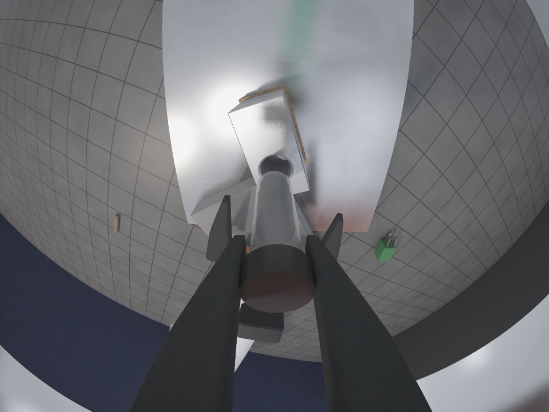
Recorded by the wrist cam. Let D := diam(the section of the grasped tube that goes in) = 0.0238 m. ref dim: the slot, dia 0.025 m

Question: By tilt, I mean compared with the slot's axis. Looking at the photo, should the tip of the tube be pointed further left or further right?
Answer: It should be pointed further right.
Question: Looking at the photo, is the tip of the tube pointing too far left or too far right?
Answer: It's pointing too far left.
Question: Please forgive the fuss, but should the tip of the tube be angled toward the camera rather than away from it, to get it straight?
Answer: Yes
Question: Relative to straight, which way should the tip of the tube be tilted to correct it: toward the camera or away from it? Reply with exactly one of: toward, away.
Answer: toward
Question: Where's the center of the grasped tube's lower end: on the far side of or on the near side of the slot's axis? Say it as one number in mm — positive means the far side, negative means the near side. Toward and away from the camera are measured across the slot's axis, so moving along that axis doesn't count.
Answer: -0.8
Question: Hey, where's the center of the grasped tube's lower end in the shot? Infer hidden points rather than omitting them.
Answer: [274, 186]
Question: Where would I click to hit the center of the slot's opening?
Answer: [275, 170]
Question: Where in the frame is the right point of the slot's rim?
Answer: [291, 171]
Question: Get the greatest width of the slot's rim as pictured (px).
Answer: 31
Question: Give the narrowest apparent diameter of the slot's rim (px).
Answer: 28
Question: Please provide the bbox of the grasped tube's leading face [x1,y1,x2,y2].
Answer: [258, 172, 289, 199]
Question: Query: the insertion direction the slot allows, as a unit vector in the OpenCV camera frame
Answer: [0.04, -0.57, 0.82]
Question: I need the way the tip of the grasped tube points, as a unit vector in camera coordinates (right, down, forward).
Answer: [-0.02, -0.54, 0.84]
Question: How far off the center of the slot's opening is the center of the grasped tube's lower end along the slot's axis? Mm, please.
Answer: 26.4 mm
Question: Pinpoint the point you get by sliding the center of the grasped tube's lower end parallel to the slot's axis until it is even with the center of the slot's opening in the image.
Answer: [275, 169]
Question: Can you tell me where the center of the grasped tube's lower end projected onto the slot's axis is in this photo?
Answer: [274, 187]
